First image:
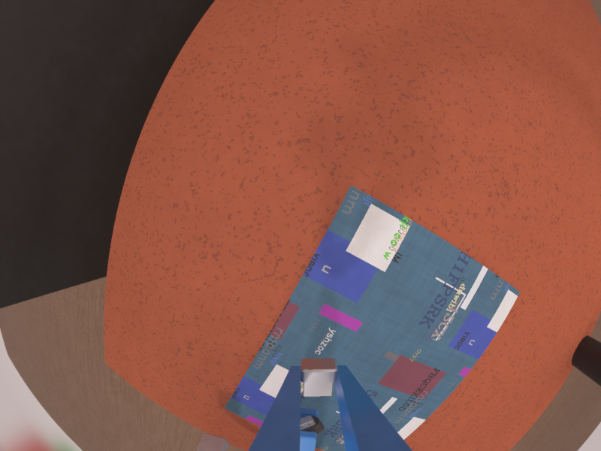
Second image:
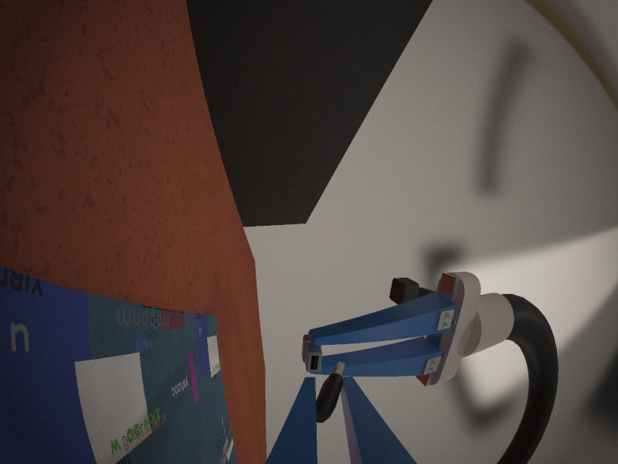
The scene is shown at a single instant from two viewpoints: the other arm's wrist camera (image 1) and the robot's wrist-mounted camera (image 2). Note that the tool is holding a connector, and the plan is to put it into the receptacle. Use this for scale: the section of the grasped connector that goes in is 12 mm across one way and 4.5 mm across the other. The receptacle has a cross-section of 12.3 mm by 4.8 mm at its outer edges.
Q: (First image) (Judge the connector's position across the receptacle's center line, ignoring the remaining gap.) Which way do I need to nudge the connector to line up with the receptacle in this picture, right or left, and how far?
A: Right, 8 mm
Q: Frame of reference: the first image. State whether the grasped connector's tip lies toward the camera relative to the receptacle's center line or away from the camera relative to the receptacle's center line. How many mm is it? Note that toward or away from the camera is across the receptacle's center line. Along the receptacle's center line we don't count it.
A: toward, 12 mm
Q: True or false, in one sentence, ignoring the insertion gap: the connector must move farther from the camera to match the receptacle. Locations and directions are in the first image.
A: True, it must move farther from the camera.
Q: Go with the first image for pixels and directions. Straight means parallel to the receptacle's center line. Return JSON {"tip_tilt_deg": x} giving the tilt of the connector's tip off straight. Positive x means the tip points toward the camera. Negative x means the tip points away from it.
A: {"tip_tilt_deg": 24}
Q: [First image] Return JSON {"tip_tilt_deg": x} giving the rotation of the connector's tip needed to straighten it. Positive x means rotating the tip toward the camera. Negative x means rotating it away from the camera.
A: {"tip_tilt_deg": -24}
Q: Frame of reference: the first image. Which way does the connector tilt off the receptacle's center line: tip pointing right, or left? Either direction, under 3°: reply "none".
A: left
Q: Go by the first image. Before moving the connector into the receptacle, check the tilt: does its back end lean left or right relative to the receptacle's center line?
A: right
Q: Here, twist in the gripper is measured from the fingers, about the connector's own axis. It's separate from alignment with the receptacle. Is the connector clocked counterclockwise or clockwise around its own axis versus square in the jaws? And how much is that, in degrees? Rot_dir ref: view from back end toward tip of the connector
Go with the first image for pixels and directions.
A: clockwise, 21°
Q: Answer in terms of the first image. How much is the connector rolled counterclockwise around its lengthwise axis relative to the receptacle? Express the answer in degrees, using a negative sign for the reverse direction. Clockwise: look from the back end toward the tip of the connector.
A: -18
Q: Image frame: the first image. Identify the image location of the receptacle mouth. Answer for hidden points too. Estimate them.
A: [317, 391]
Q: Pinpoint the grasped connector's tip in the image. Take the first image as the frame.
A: [302, 421]
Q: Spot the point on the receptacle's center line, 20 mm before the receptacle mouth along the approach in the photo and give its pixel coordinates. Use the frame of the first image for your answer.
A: [315, 410]
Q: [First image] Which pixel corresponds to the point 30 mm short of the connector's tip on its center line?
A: [311, 429]
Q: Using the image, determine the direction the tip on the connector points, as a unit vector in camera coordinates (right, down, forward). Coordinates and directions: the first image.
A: [-0.22, -0.83, -0.51]
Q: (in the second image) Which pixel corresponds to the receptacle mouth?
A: [314, 362]
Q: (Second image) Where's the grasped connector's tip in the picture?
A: [338, 367]
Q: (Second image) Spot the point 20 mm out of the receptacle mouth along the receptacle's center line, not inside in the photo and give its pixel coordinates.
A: [318, 381]
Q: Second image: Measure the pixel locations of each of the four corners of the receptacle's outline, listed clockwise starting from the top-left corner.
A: [311, 355], [318, 355], [317, 369], [310, 369]
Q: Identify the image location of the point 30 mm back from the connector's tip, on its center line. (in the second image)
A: [324, 405]
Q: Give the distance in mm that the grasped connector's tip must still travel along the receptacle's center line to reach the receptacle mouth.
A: 17 mm
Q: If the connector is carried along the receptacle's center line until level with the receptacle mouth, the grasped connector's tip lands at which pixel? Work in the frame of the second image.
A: [332, 352]
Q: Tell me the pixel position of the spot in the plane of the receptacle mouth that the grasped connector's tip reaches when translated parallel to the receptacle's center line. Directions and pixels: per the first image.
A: [302, 405]
